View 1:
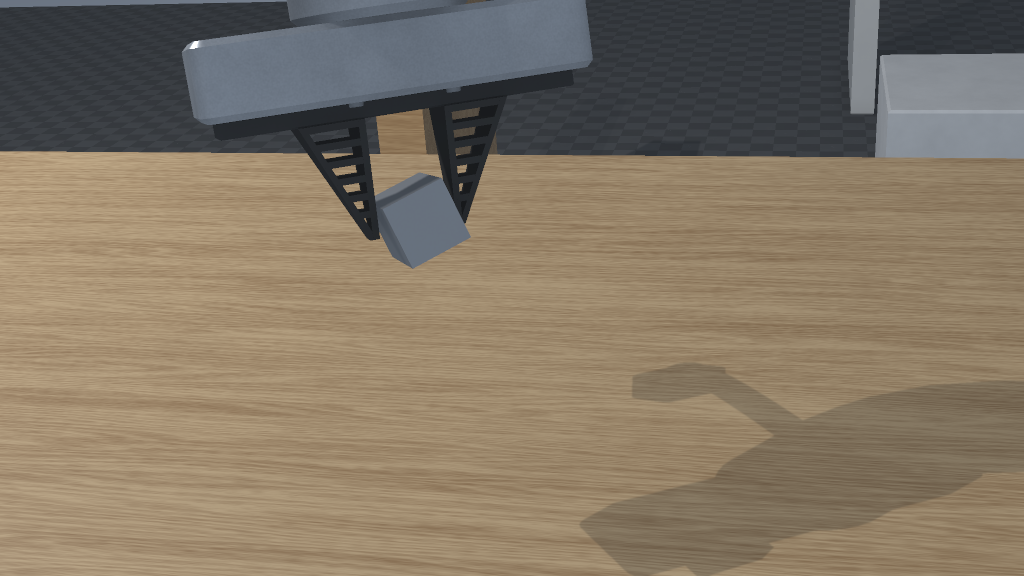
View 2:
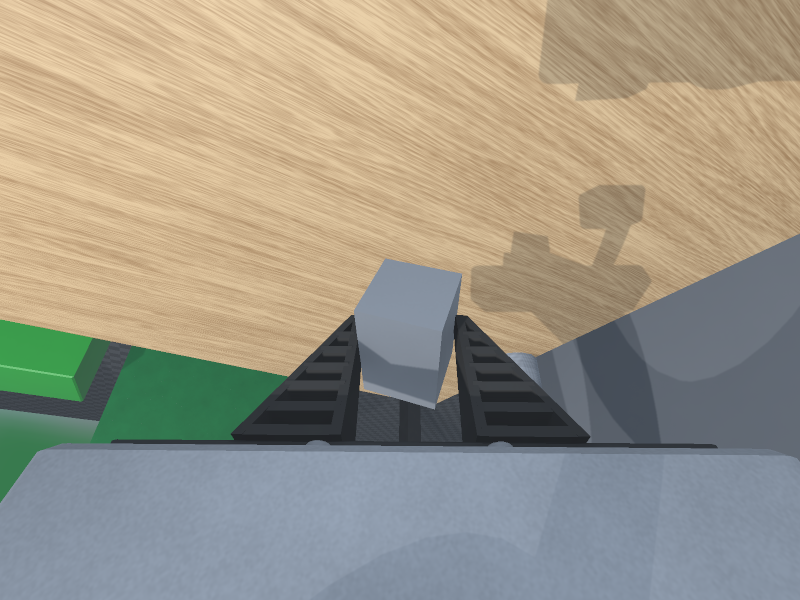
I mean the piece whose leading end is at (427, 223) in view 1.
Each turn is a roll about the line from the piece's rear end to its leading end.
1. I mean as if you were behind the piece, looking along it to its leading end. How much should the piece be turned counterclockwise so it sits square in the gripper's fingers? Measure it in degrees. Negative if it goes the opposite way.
18
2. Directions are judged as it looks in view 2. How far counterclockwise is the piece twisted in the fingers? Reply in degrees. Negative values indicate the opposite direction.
-18
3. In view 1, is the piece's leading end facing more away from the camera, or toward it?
Toward
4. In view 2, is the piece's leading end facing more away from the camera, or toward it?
Away
